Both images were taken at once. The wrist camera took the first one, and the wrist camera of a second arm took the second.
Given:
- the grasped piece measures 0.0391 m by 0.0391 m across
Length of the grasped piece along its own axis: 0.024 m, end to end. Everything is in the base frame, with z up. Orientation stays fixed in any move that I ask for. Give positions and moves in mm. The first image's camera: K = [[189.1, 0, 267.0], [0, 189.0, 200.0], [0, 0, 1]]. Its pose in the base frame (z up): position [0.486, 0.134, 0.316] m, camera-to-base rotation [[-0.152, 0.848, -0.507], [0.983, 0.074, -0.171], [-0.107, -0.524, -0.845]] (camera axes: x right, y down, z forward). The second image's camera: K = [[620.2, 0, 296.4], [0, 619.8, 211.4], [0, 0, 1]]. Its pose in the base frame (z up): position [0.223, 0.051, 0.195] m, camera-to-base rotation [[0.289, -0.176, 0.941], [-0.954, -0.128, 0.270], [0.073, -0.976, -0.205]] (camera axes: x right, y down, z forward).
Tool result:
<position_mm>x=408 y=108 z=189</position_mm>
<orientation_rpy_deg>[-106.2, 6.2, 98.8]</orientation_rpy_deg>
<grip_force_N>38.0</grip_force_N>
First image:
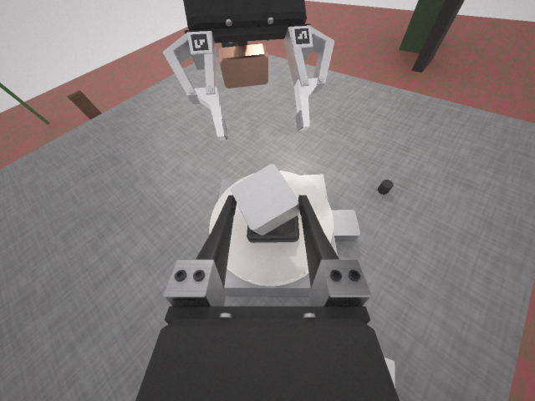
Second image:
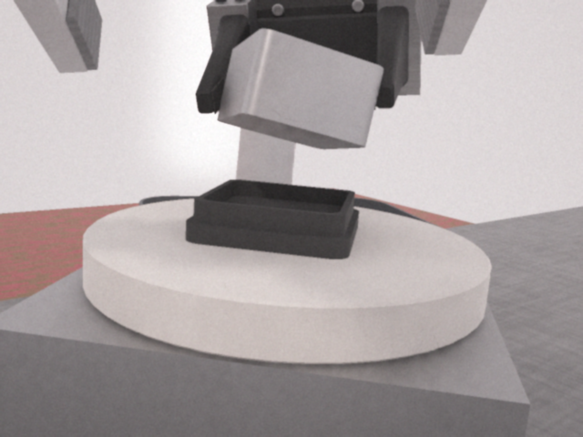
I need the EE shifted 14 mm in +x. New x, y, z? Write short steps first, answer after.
Now at x=408 y=108 z=189
Move by x=14 y=0 z=0
x: 408 + 14 = 422
y: 108 + 0 = 108
z: 189 + 0 = 189
=> x=422 y=108 z=189
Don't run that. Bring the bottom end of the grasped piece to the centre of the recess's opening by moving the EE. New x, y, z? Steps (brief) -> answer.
Now at x=408 y=108 z=189
Move by x=-2 y=0 z=-19
x: 408 - 2 = 406
y: 108 + 0 = 108
z: 189 - 19 = 170
=> x=406 y=108 z=170
